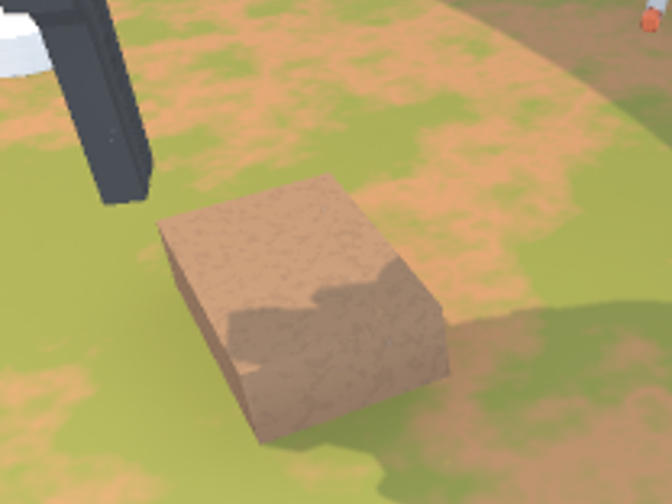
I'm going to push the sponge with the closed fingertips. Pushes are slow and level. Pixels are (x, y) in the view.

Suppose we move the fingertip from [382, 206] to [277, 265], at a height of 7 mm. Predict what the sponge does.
It slides, and turns counterclockwise by about 30° (seen from above).
